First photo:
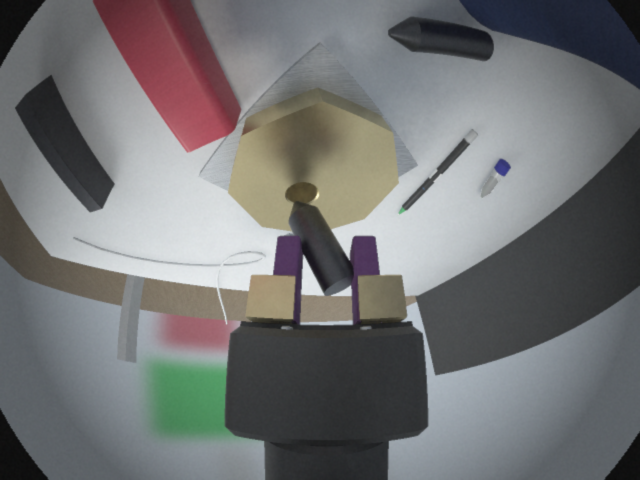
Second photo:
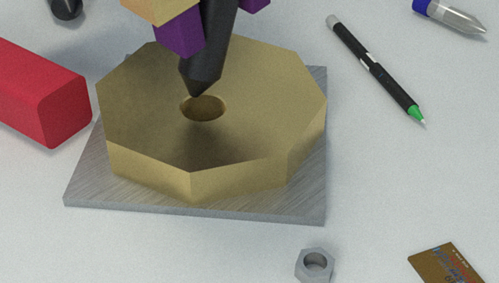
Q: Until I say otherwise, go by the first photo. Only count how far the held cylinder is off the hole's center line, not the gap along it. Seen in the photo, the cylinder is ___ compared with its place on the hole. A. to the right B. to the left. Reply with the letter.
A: B

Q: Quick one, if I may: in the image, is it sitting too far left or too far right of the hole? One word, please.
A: left

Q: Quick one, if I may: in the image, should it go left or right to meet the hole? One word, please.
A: right

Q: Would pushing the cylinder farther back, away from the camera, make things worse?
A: No

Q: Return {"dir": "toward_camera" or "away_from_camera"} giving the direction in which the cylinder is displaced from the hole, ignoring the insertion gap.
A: {"dir": "toward_camera"}

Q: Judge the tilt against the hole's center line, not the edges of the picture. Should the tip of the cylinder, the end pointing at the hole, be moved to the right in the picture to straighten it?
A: Yes

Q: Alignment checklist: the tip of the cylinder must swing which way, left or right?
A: right

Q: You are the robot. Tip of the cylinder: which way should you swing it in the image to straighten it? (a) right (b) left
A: a
